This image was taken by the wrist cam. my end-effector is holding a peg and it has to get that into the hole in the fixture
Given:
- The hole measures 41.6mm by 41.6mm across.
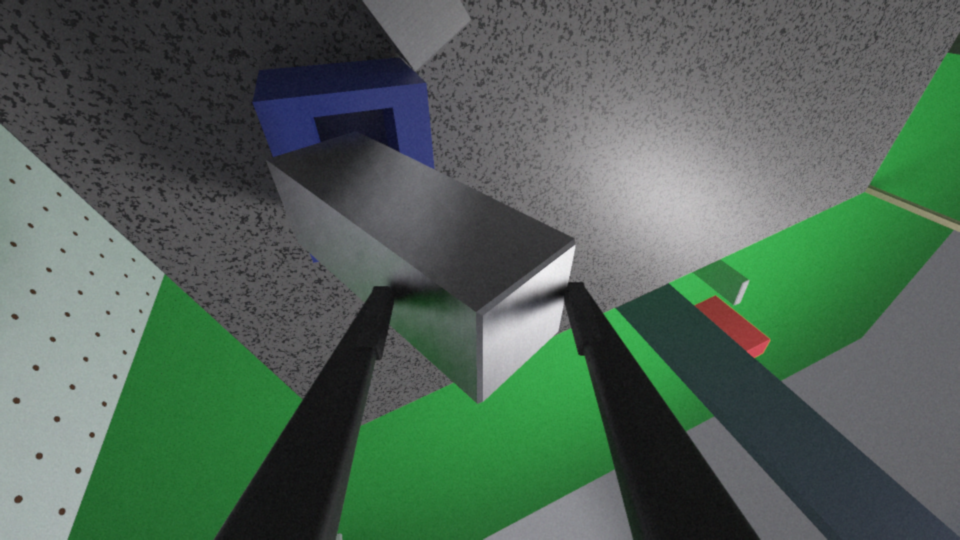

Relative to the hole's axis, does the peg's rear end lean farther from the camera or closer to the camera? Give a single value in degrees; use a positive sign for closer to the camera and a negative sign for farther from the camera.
-1.4

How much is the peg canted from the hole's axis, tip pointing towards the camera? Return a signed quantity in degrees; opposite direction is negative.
1.4

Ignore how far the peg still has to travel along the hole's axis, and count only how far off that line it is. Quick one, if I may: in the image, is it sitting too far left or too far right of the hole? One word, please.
left

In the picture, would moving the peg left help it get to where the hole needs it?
No

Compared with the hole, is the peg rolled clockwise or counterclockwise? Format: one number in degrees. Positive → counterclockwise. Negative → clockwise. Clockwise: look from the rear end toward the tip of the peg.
0.0

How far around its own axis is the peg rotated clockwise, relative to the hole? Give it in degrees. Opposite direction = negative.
0.0
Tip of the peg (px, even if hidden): [325, 186]
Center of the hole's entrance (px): [361, 151]
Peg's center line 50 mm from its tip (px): [388, 229]
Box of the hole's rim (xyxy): [310, 107, 403, 192]
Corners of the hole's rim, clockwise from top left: [310, 117], [392, 107], [403, 179], [332, 192]
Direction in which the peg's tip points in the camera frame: [-0.72, -0.46, 0.52]
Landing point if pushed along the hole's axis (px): [320, 156]
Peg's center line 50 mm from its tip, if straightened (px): [335, 246]
